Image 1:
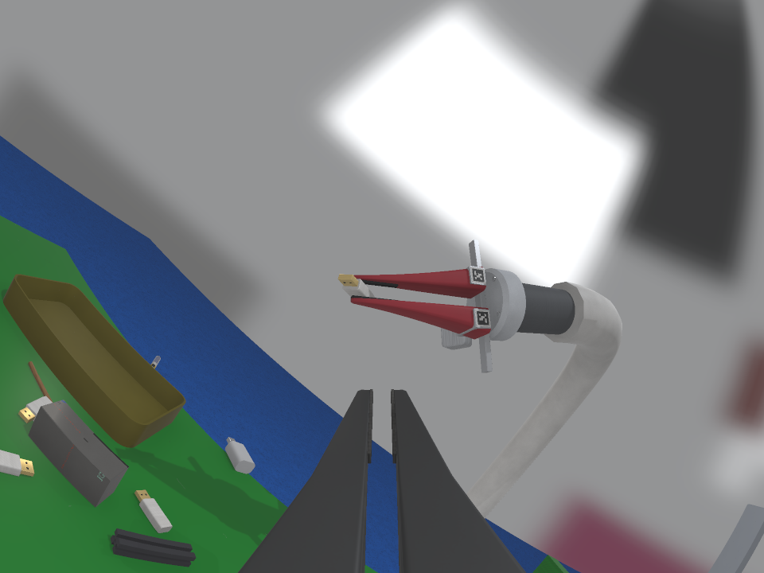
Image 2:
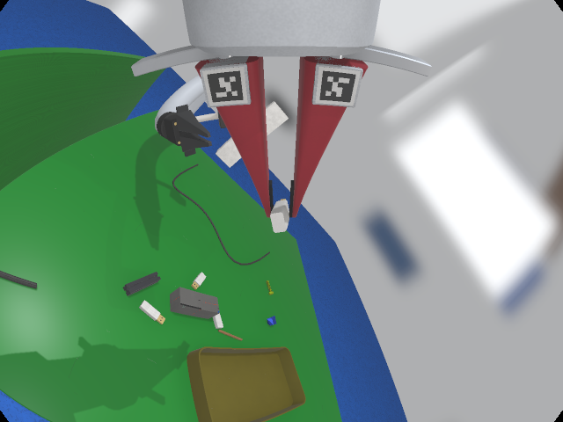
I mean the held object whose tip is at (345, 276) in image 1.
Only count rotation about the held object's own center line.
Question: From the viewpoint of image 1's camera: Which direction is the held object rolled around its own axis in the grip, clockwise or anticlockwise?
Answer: clockwise

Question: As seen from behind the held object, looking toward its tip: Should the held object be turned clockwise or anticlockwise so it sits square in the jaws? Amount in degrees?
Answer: 11° clockwise

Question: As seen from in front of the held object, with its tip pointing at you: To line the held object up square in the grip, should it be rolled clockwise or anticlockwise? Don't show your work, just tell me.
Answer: anticlockwise
